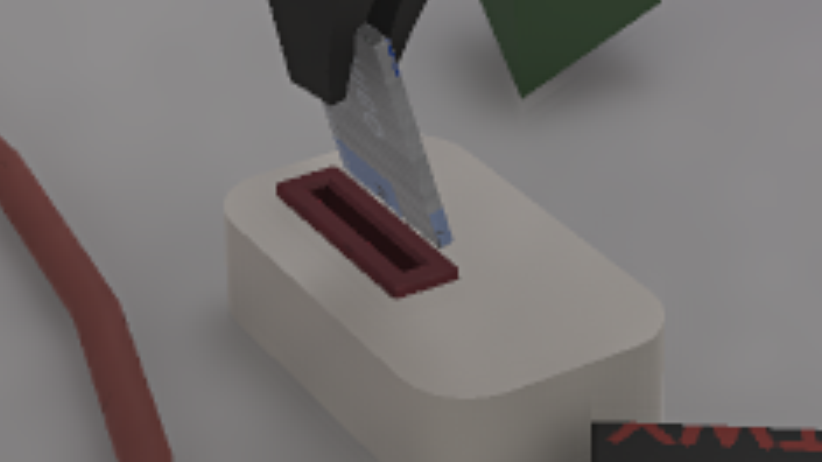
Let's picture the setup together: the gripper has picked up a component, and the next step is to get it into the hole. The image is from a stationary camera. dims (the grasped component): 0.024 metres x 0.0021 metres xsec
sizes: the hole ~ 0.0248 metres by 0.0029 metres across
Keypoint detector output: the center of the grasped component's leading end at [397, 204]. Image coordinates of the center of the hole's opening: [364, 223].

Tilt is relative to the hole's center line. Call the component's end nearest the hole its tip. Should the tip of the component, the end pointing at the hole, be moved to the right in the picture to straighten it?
No
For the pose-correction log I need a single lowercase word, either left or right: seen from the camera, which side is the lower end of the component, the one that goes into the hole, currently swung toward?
right
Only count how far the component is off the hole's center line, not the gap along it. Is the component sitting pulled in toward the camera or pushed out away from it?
Pulled in toward the camera, 14.2 mm.
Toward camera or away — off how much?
14.2 mm toward the camera.
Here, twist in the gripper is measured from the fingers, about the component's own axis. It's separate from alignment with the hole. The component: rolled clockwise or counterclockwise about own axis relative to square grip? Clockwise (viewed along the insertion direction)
clockwise
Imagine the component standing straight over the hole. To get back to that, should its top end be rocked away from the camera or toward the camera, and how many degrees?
Away from the camera, 8 degrees.
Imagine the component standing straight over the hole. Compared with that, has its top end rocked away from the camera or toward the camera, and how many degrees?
Toward the camera, 8 degrees.
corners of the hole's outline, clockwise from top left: [308, 186], [327, 181], [422, 262], [404, 268]
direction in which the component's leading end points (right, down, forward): [0.30, 0.82, 0.49]
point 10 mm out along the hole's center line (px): [363, 158]
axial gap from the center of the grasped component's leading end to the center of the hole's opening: 11.3 mm
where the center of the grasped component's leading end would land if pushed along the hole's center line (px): [398, 280]
